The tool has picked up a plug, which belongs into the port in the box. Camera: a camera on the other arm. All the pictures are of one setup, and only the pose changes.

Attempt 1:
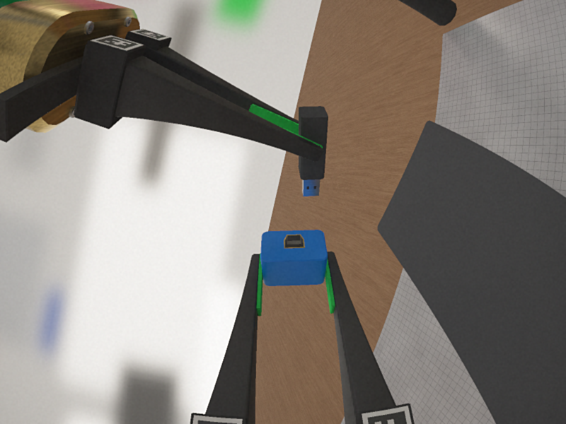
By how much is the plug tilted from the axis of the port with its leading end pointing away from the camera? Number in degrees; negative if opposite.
+3

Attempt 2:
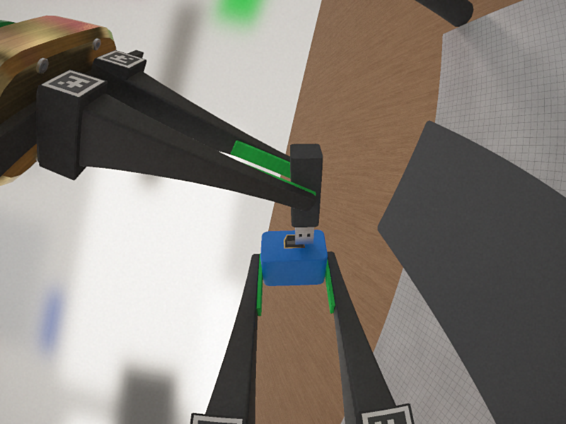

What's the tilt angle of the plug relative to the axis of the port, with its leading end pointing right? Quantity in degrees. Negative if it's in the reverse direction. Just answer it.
0

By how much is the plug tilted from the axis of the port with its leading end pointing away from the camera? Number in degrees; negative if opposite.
-2

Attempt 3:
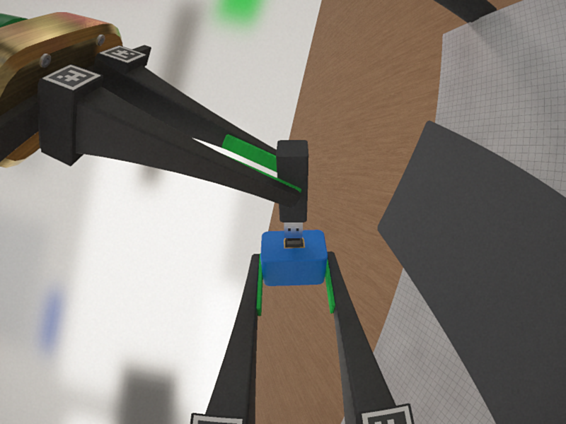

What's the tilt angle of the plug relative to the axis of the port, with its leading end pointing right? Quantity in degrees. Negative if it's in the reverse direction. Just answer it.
0

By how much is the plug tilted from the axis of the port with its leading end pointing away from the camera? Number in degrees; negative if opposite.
+2

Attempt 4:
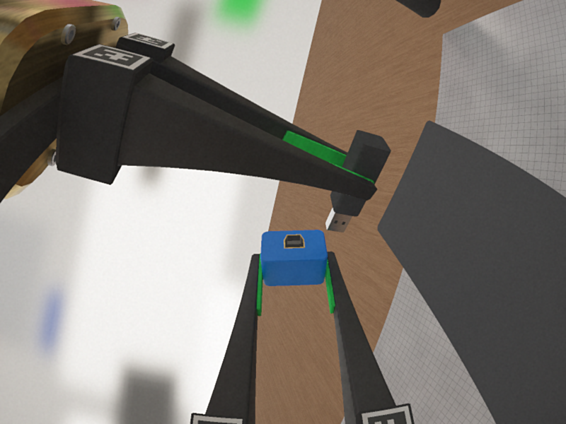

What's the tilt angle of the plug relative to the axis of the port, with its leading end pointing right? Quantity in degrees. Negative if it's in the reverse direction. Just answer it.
-15

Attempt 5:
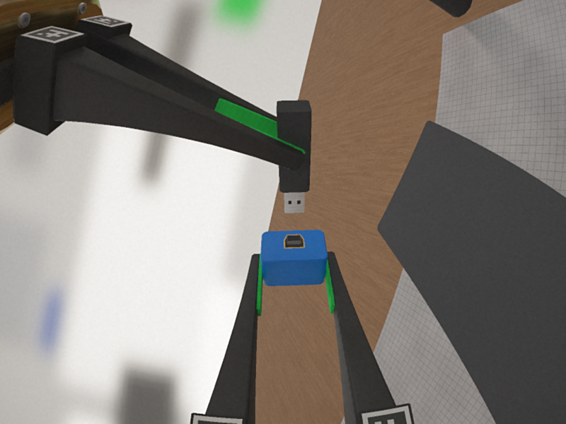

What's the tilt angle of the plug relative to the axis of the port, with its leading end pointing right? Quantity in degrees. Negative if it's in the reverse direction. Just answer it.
0

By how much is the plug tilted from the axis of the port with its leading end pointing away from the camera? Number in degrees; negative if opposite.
0

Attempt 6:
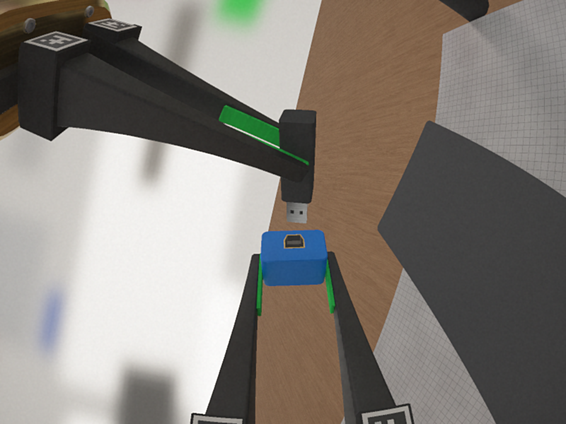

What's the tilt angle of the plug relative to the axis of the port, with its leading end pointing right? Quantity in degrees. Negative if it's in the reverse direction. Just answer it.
0

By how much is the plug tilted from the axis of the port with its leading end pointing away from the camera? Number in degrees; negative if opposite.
0

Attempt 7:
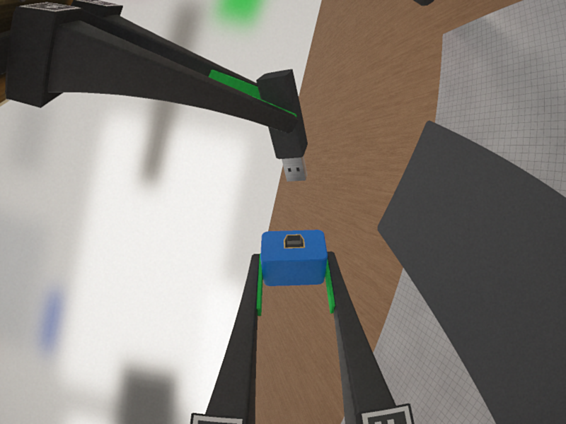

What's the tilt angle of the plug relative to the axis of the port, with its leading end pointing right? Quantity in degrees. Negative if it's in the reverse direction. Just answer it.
+11

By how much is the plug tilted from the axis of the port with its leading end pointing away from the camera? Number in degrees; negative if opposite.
-2

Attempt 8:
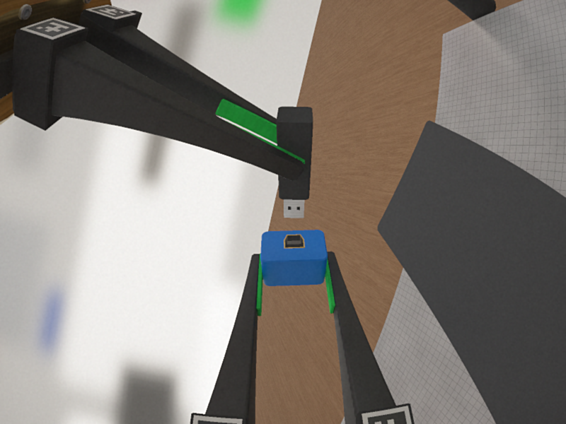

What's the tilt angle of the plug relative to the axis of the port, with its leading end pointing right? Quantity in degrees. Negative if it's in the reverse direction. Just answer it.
-1

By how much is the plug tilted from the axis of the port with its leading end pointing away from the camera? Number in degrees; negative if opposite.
+4
